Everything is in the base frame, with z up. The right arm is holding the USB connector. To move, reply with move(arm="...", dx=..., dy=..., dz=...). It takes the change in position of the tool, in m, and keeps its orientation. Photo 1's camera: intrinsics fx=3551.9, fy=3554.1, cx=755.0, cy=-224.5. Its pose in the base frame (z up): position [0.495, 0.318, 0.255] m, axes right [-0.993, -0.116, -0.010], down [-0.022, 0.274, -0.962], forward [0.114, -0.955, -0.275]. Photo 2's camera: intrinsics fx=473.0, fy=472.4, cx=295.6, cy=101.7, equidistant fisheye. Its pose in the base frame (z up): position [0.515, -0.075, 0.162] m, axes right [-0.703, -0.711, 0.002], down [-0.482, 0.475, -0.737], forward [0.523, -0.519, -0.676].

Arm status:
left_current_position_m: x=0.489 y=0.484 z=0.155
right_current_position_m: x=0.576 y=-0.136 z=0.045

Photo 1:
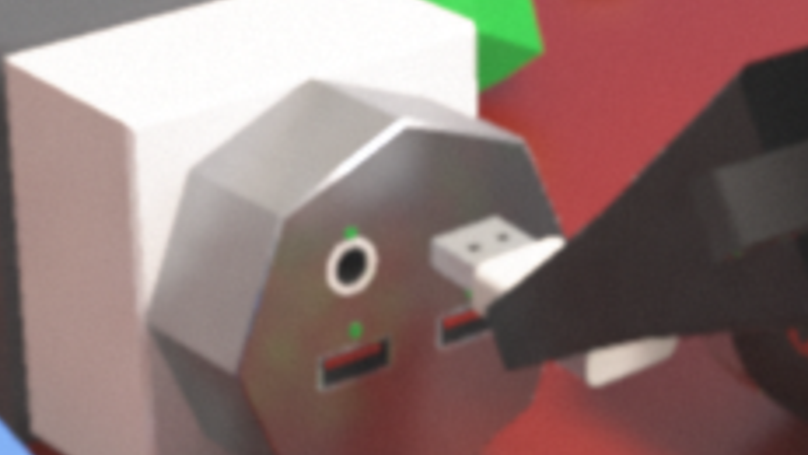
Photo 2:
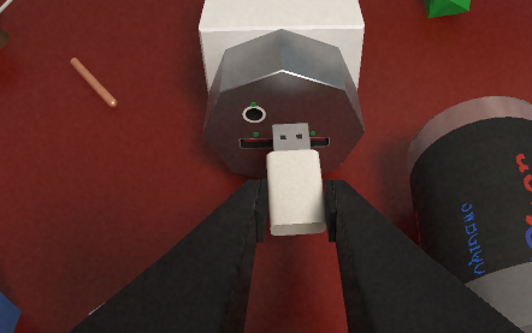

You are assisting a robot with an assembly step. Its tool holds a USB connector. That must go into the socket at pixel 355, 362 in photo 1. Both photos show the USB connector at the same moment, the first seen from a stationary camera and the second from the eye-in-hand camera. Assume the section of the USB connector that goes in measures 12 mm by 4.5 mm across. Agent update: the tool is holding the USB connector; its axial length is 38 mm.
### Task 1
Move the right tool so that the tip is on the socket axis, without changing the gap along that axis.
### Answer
move(arm="right", dx=0.009, dy=0.009, dz=-0.019)

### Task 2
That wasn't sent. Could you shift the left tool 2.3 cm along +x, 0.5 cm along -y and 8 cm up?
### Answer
move(arm="left", dx=0.023, dy=-0.005, dz=0.080)
